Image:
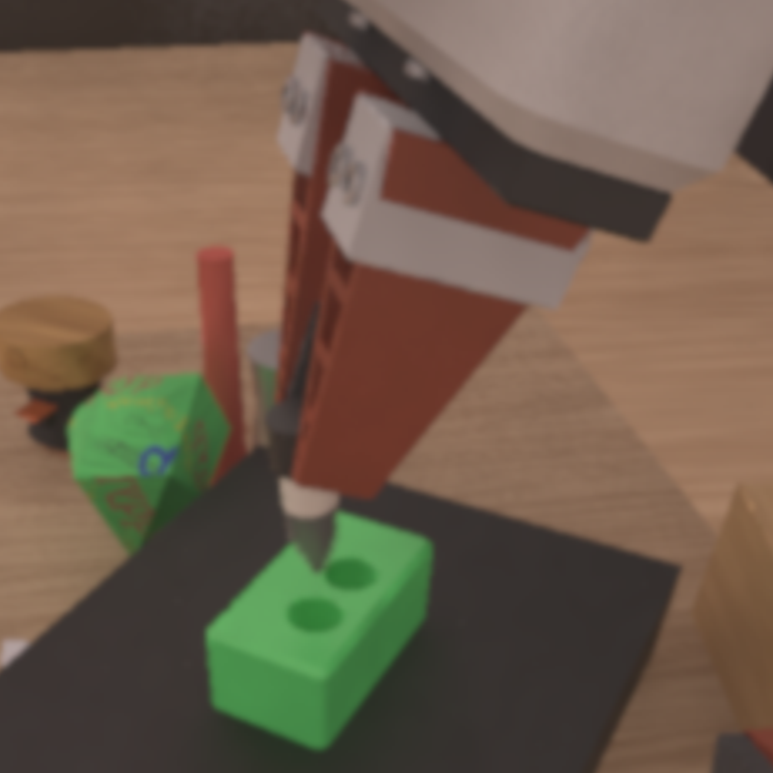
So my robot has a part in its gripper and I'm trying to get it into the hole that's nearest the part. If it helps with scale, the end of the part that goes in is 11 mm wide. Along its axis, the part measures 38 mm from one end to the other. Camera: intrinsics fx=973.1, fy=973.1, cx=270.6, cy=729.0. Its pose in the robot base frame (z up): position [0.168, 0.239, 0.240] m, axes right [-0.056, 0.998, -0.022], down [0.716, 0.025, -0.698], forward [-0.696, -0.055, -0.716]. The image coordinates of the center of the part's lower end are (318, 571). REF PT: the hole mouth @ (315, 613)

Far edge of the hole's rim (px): (315, 595)
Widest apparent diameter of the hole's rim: 56 px
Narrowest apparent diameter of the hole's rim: 36 px
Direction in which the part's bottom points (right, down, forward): [0.13, 0.67, 0.74]
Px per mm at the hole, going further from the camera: 2.8
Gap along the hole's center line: 9.0 mm
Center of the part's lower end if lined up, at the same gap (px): (316, 580)
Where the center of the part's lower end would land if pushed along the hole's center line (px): (318, 604)
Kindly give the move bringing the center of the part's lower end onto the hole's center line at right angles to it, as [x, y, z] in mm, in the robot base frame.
[3.1, -0.5, 0.0]
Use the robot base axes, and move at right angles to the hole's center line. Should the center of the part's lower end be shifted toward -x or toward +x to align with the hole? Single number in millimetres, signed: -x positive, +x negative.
-3.1
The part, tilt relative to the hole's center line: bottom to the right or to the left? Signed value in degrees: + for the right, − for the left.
+6
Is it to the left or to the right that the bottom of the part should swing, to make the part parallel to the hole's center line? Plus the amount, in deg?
Left, 6°
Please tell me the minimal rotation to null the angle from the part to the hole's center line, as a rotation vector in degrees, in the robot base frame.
[-6, -2, 0]
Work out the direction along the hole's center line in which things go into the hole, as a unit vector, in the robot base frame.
[0.00, 0.00, -1.00]
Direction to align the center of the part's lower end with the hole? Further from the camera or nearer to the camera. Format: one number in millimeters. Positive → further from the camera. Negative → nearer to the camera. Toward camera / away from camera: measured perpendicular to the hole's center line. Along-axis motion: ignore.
-3.1
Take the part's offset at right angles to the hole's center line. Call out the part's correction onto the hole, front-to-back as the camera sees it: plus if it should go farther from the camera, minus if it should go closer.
-3.1 mm
